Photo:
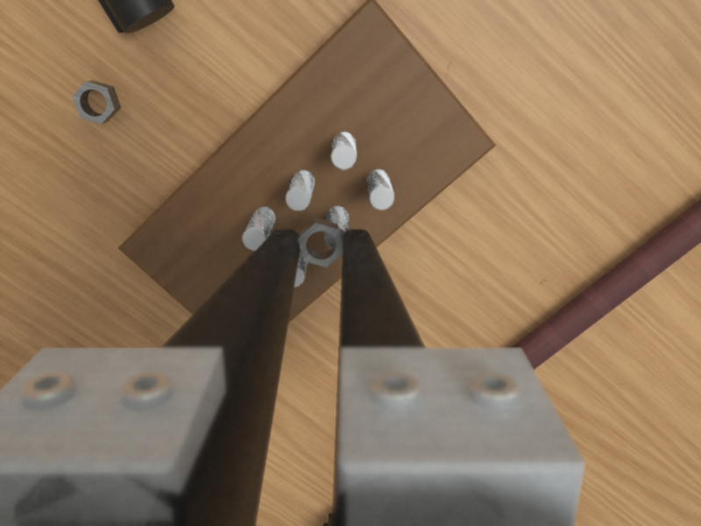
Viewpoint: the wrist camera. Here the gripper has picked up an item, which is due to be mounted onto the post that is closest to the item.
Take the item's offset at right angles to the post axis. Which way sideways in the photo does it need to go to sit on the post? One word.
right
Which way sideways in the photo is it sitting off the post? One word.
left
